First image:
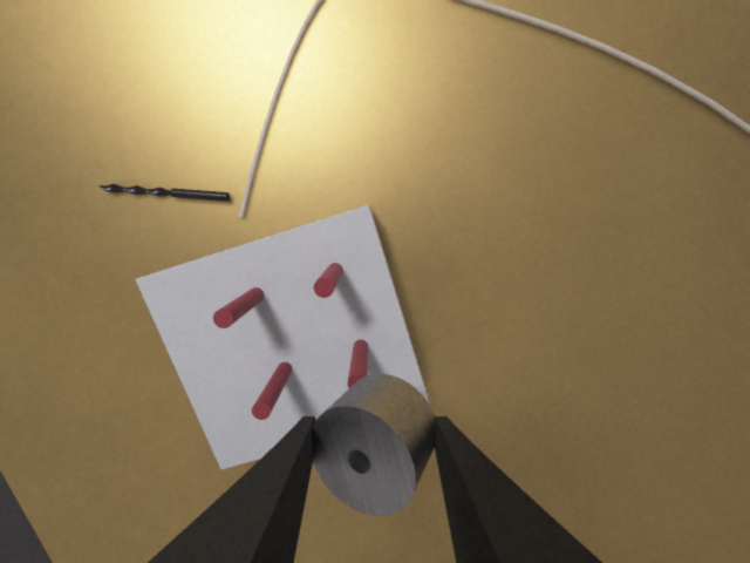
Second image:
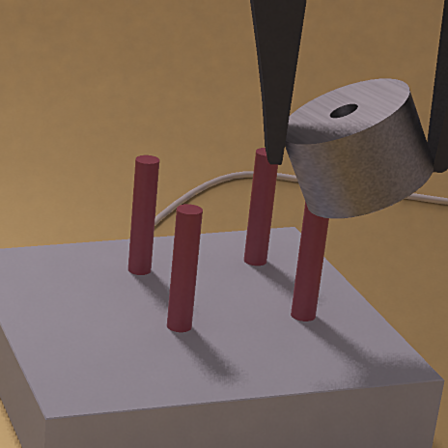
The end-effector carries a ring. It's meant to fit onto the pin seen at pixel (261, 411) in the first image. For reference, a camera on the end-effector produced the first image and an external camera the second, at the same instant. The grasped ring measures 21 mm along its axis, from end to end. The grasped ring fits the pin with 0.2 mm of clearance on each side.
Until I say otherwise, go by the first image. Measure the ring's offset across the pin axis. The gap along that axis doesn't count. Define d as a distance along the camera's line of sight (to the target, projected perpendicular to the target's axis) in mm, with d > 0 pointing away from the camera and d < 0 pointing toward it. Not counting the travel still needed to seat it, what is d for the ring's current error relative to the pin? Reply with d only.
-12.7

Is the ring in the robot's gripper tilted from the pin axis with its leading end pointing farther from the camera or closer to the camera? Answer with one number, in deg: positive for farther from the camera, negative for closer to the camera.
-7.3

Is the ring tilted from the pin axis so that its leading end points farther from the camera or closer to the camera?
Closer

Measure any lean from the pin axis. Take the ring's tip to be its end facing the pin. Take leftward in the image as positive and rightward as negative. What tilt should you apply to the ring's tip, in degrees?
24.2°

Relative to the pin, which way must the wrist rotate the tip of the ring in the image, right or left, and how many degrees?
Left, 24.2 degrees

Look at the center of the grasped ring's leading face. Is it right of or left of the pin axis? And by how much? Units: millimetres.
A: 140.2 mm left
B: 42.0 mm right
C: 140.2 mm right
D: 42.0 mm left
B

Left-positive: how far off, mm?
-42.0 mm

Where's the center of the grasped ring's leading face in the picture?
(389, 420)

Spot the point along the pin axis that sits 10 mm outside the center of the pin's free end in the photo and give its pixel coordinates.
(251, 428)

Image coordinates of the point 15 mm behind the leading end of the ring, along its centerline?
(368, 448)

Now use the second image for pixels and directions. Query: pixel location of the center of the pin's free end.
(189, 209)

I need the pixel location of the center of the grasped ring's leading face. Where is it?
(369, 185)

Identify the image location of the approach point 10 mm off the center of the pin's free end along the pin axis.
(193, 172)

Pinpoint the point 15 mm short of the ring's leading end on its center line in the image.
(351, 132)

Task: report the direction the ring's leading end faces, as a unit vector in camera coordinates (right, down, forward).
[0.41, 0.82, 0.41]

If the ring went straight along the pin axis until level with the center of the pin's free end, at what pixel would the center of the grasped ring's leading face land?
(365, 215)

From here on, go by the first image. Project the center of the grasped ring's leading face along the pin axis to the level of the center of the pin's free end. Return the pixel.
(388, 406)

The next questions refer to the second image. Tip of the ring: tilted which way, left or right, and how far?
24.9° to the right
